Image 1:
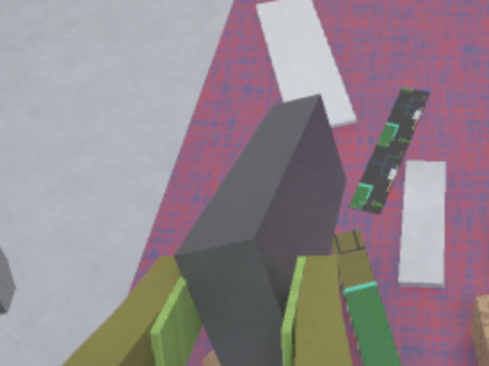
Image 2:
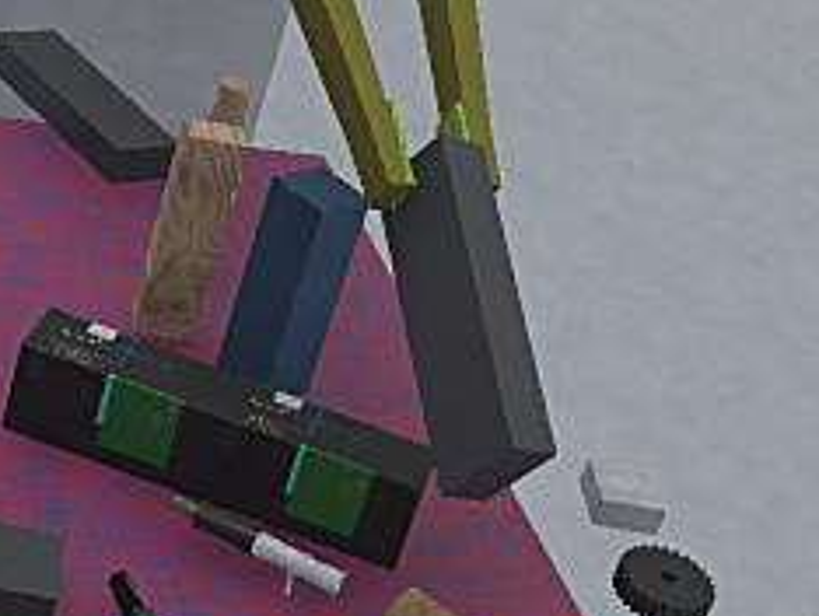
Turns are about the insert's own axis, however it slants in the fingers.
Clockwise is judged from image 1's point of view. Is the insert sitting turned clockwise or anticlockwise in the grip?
Anticlockwise
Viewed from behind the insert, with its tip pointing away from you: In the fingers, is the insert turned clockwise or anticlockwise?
Anticlockwise
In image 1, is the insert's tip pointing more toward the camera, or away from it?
Away
